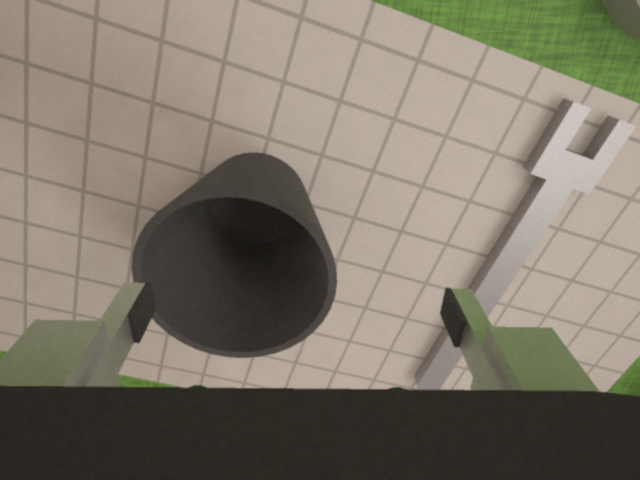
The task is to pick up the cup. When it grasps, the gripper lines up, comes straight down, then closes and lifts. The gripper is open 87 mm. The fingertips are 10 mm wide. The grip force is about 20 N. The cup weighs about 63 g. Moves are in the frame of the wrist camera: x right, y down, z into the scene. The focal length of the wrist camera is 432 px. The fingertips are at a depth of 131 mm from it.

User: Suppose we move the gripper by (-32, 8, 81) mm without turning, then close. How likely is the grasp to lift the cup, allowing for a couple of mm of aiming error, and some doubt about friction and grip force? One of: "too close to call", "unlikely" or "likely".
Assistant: likely

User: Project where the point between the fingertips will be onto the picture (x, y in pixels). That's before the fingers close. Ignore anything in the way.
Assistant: (241, 292)

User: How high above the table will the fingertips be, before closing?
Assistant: 52 mm

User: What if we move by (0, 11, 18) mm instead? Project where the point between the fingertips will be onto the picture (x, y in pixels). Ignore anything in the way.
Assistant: (302, 322)

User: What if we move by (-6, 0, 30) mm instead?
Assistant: (288, 286)
